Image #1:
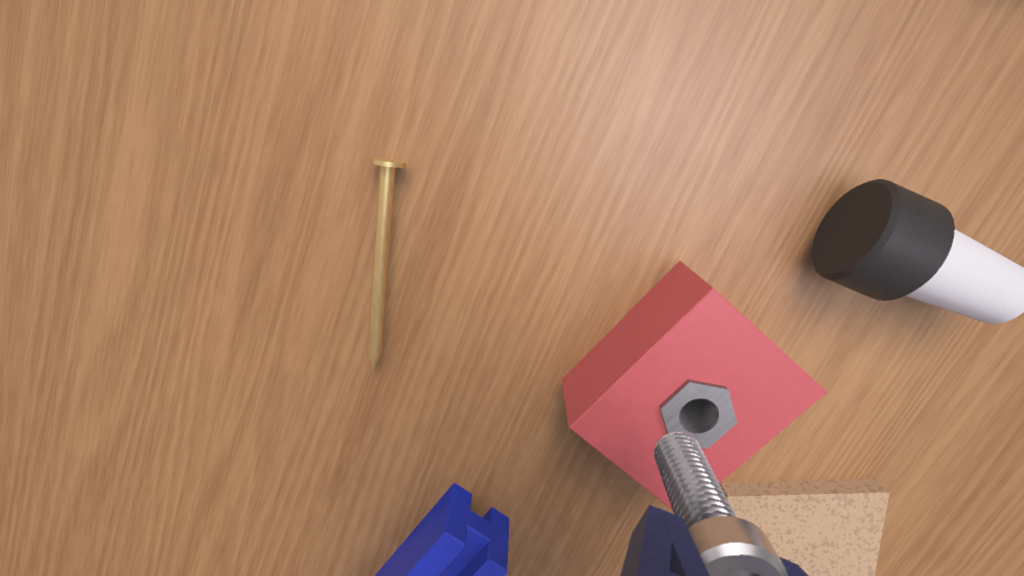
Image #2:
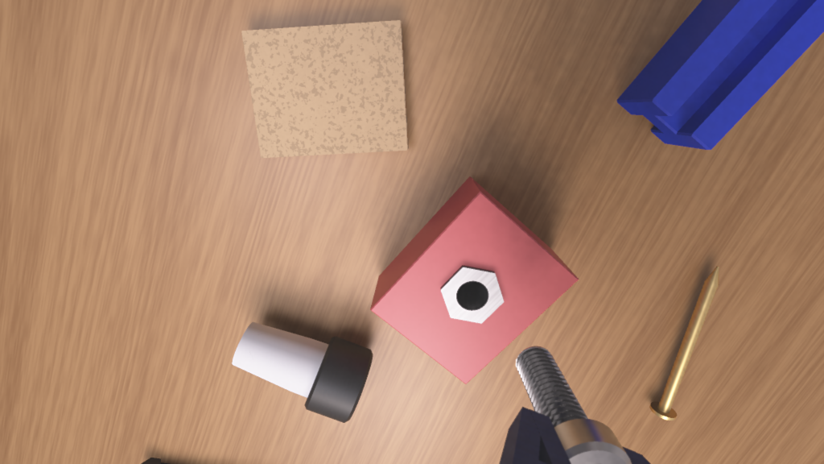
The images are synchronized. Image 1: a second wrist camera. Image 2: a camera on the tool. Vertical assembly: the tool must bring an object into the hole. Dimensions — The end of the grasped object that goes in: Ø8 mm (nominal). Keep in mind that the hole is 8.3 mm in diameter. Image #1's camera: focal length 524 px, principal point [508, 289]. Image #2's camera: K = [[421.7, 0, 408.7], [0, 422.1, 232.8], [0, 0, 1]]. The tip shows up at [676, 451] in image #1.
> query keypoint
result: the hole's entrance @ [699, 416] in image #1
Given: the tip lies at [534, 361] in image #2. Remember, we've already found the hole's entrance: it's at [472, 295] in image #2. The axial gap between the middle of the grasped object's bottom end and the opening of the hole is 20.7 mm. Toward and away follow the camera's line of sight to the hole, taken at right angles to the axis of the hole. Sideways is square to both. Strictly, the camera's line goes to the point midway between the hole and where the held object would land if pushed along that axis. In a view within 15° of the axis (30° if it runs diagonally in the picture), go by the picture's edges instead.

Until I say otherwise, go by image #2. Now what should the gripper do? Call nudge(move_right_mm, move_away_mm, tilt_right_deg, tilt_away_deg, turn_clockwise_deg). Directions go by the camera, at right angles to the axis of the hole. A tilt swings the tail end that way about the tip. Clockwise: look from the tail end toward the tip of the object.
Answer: nudge(-8.3, -8.7, -2, -2, 0)
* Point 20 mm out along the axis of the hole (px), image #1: [735, 475]
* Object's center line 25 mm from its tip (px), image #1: [724, 564]
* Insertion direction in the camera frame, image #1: [0.03, -0.29, 0.96]
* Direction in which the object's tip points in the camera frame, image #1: [0.07, -0.27, 0.96]
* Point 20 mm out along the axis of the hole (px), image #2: [483, 336]
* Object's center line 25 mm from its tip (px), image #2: [580, 456]
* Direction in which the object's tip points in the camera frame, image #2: [-0.01, -0.30, 0.95]
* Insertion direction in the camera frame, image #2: [0.03, -0.29, 0.96]
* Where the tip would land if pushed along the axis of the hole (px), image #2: [513, 315]
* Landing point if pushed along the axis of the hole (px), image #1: [648, 393]
